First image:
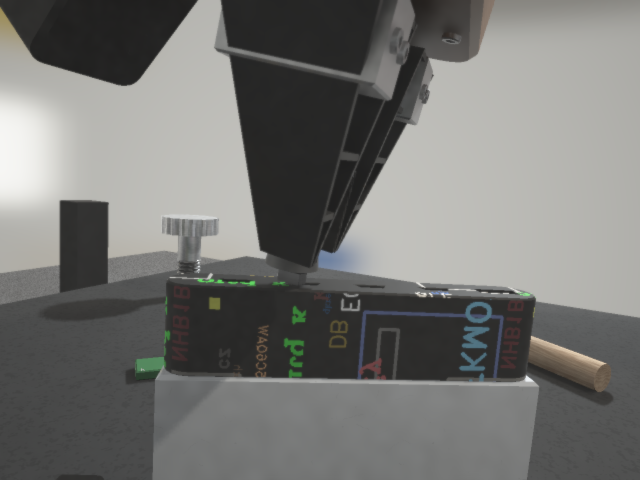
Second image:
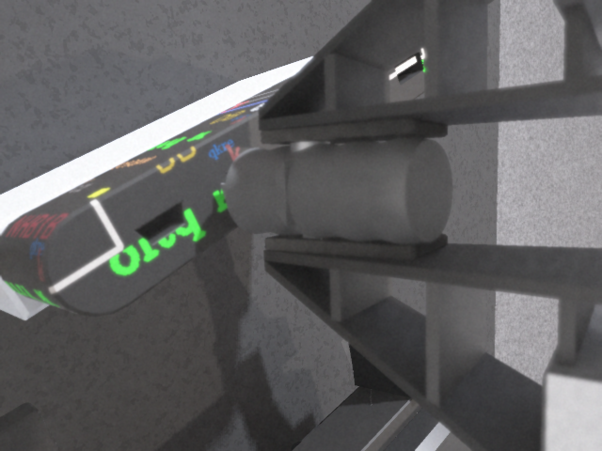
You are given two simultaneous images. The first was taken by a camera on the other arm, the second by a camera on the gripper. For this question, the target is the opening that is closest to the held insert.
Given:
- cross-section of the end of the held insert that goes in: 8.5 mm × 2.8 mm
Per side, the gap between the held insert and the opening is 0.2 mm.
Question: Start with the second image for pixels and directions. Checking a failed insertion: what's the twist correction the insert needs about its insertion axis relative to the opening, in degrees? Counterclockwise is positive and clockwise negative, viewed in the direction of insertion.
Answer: 25°
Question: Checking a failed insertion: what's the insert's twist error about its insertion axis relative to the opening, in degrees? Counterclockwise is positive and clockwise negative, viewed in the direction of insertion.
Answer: -25°
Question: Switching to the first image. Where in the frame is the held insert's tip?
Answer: (289, 281)
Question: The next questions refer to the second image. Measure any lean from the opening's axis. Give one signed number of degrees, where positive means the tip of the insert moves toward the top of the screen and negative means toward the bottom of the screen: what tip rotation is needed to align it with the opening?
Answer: -3
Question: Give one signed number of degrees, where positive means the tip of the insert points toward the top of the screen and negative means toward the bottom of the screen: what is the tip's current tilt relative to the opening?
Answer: 3
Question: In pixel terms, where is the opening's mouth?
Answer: (249, 170)
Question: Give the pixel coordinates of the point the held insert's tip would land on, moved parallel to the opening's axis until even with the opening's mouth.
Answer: (235, 191)
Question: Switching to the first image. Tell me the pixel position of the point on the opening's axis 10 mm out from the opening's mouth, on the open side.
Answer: (307, 248)
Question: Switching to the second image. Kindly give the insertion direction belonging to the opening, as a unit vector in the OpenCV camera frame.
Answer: [-0.70, 0.00, 0.72]
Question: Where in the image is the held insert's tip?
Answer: (237, 191)
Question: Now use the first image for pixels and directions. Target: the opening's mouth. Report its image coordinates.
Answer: (304, 283)
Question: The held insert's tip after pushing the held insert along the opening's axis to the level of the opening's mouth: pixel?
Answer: (289, 284)
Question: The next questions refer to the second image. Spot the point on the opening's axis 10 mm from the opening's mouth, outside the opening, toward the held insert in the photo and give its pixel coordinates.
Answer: (287, 165)
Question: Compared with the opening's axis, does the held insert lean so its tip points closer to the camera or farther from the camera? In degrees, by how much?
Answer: 6 degrees closer
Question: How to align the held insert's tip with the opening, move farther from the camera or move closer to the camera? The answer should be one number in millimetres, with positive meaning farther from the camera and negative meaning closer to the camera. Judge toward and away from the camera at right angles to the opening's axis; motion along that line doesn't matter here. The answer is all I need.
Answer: 4
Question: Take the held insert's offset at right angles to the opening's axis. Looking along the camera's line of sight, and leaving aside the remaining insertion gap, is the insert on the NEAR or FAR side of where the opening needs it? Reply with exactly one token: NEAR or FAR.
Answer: NEAR
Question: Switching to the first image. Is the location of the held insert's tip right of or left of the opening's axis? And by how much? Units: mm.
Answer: 4 mm left
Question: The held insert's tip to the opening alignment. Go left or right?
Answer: Right
